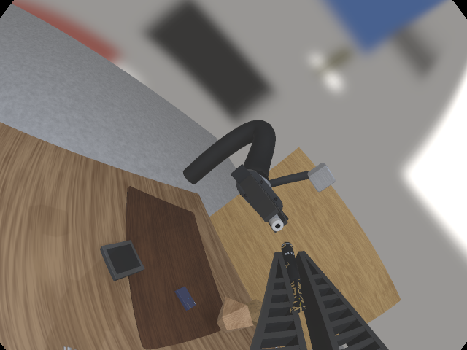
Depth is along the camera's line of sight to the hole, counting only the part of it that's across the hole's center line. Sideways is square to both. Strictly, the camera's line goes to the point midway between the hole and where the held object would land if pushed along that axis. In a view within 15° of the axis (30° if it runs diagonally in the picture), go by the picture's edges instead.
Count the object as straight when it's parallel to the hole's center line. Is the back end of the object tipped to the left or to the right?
left
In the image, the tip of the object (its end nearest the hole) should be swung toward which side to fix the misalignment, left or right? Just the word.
left
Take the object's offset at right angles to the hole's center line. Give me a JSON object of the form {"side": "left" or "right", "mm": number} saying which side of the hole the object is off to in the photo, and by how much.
{"side": "left", "mm": 1.4}
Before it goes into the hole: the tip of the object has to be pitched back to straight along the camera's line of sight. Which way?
Toward the lens
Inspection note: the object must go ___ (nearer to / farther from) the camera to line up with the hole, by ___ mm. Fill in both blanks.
Nearer to, 2.1 mm
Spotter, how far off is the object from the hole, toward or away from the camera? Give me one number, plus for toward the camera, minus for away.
-2.1 mm
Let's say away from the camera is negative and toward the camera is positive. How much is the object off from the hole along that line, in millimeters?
-2.1 mm
